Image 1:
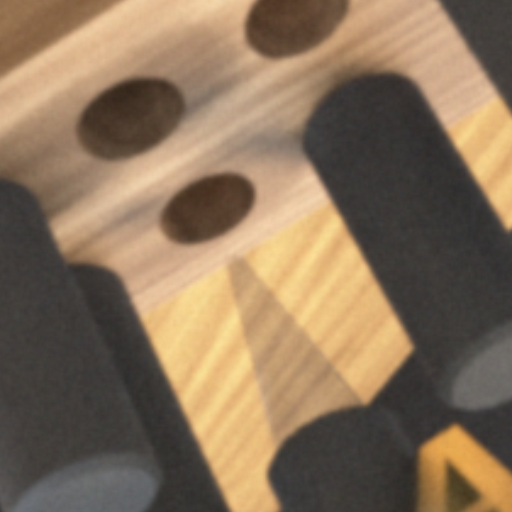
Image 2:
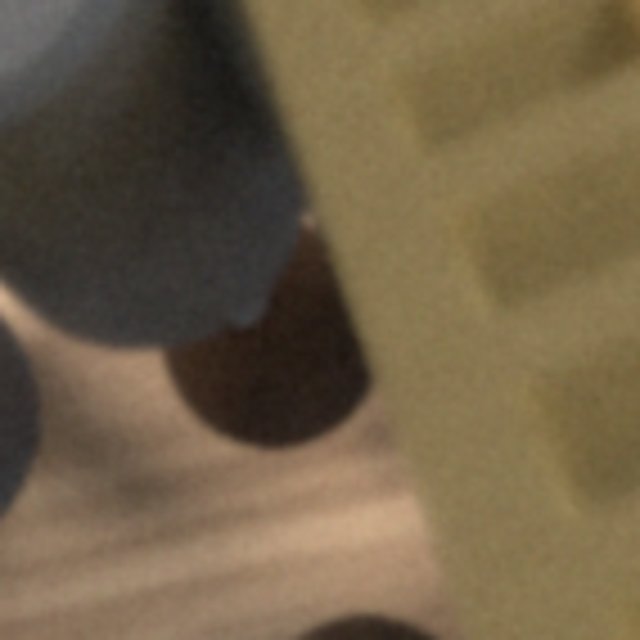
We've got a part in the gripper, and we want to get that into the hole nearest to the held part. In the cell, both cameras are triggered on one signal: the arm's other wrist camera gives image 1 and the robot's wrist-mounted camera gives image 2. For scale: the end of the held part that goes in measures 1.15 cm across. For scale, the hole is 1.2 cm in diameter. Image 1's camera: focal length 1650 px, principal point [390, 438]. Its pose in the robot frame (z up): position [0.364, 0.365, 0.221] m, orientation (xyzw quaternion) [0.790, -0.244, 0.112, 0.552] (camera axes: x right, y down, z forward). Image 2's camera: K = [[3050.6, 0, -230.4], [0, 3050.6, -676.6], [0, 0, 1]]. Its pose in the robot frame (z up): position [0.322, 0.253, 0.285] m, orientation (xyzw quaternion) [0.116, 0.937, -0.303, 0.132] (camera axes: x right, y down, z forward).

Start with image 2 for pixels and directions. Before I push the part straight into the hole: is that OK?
Yes. It's lined up and straight, so push it straight in.
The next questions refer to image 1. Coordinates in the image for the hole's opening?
[208, 209]
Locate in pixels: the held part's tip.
[235, 262]
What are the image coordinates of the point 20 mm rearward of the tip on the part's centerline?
[306, 401]
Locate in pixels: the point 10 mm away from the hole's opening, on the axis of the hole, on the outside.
[241, 274]
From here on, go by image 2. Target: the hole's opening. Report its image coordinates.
[270, 331]
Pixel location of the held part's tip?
[243, 300]
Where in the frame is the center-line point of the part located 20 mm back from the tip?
[166, 208]
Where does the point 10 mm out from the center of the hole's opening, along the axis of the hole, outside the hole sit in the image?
[236, 292]
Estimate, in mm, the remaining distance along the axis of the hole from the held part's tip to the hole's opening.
8 mm
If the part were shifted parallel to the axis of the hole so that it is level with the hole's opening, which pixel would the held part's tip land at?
[270, 332]
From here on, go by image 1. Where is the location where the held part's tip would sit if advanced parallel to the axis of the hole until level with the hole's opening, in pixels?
[208, 209]
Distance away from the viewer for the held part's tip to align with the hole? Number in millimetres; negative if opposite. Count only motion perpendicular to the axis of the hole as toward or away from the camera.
0
